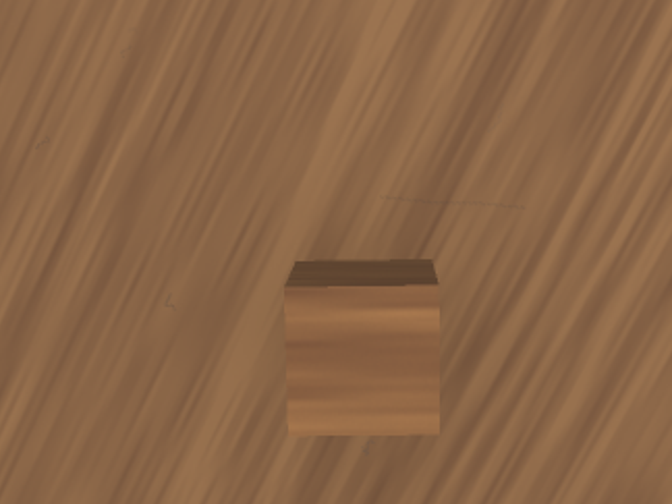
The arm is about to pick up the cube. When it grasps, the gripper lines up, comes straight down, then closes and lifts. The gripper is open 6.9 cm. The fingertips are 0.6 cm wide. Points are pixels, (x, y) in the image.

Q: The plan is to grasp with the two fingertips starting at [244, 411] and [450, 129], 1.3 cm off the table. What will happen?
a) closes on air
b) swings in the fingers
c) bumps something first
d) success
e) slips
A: e
